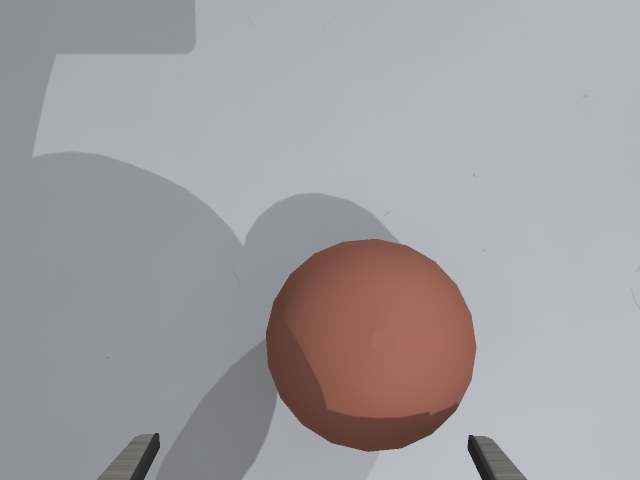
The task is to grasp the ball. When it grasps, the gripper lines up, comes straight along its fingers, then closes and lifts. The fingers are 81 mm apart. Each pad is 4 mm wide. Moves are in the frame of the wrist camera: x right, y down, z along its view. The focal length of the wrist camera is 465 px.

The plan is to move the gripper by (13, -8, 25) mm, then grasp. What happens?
A finger catches its edge, and pushes it aside.
